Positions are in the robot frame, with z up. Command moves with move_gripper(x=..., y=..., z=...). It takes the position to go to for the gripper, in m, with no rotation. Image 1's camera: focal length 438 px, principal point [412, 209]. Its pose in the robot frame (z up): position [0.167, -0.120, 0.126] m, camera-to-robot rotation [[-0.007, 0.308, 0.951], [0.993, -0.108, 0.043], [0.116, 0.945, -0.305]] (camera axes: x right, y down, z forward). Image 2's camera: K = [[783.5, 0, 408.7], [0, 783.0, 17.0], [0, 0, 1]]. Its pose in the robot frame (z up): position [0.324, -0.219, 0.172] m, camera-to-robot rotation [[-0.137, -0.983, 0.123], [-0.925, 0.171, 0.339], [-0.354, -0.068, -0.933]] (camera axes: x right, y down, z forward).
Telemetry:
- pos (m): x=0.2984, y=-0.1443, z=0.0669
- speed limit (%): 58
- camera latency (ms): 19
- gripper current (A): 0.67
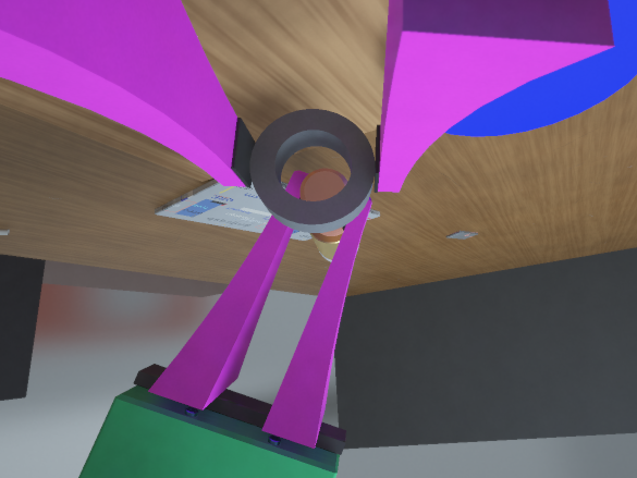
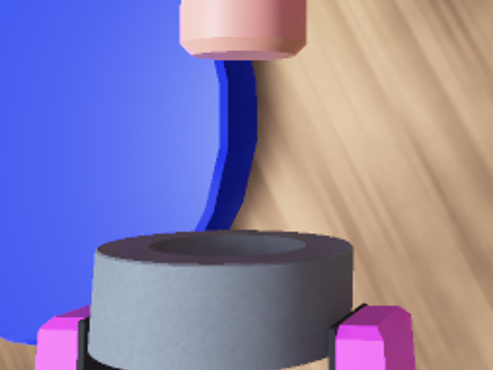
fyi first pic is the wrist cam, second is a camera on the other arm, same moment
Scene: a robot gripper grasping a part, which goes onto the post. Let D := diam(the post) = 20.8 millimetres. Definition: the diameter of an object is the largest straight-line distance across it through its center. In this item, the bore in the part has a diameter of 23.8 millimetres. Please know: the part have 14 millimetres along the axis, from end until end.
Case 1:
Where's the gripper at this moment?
x=0.2984, y=-0.1443, z=0.0669
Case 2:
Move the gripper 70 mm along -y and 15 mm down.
move_gripper(x=0.2984, y=-0.2143, z=0.0519)
